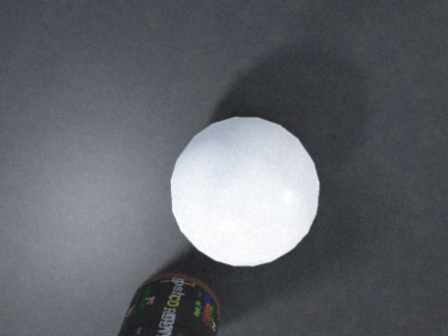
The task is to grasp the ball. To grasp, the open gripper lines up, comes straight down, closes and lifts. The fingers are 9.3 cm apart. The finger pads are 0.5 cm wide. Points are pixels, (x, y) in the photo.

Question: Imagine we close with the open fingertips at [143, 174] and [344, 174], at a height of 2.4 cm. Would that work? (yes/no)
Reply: yes
